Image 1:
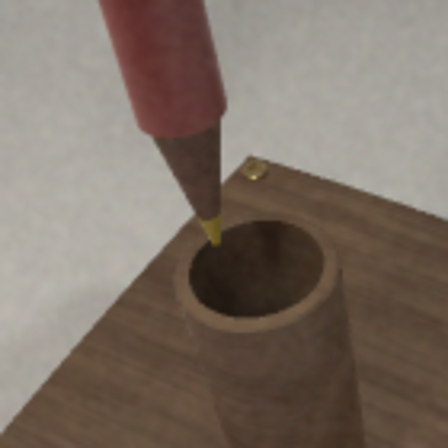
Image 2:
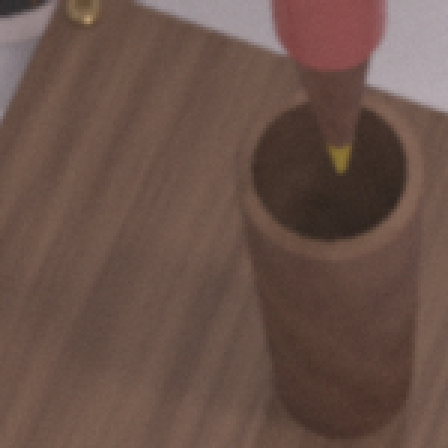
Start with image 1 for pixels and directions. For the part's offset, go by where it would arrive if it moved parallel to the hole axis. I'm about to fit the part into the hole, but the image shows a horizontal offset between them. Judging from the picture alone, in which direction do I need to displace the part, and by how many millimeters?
Right, 4.3 mm.
